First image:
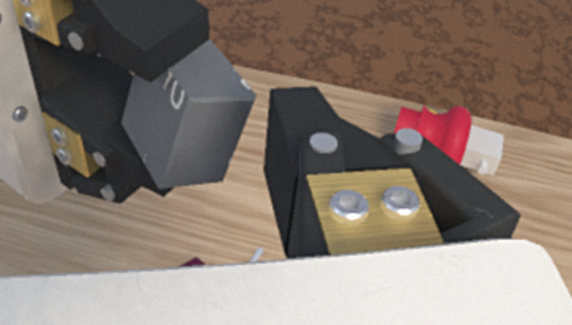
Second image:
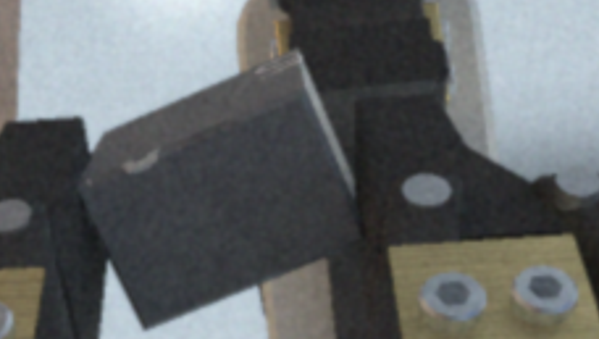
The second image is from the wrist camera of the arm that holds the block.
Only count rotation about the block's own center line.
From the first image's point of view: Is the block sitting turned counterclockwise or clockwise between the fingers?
Clockwise

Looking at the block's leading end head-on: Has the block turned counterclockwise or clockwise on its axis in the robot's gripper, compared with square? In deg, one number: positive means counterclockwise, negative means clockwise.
-19.9

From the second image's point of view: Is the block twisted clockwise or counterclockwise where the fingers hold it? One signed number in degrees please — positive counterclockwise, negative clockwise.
+19.9
